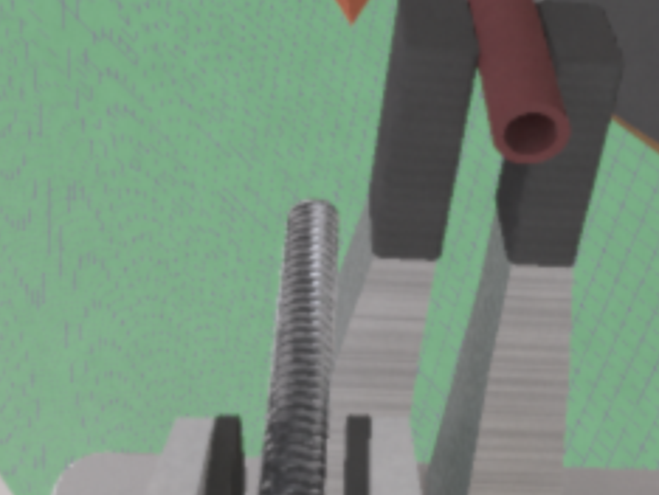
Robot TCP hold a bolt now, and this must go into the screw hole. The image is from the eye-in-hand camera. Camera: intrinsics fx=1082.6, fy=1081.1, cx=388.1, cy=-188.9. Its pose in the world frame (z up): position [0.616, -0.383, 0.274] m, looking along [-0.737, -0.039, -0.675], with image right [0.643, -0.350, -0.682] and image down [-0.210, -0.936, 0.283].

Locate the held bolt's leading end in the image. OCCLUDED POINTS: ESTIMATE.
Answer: (313, 216)
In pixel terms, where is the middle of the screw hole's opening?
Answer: (530, 133)
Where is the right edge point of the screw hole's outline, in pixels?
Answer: (558, 130)
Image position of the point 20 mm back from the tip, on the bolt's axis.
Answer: (300, 381)
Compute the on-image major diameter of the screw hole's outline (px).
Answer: 55 px
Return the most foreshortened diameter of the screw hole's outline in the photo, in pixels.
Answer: 41 px
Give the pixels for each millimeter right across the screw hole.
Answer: 8.8
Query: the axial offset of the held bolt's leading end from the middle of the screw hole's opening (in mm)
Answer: 6 mm
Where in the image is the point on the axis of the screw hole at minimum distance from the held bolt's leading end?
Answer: (540, 172)
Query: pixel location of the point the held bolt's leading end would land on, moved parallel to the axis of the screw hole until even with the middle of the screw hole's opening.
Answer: (314, 176)
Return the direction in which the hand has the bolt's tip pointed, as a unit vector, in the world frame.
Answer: [-0.57, 0.38, -0.73]
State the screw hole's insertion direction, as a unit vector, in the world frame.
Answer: [-0.60, 0.40, -0.69]
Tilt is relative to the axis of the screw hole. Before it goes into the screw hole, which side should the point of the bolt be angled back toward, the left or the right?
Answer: It should be angled back toward the left.
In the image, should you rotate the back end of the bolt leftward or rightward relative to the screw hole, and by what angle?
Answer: Rightward, 3°
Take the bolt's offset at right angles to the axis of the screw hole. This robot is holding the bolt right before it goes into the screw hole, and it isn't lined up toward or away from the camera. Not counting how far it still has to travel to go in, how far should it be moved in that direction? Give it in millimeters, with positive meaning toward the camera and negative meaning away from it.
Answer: +3 mm
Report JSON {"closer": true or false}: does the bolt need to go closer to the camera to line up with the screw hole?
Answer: {"closer": true}
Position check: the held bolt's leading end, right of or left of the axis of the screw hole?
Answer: Left
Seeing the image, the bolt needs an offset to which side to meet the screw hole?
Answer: The right
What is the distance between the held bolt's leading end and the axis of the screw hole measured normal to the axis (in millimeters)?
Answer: 25 mm
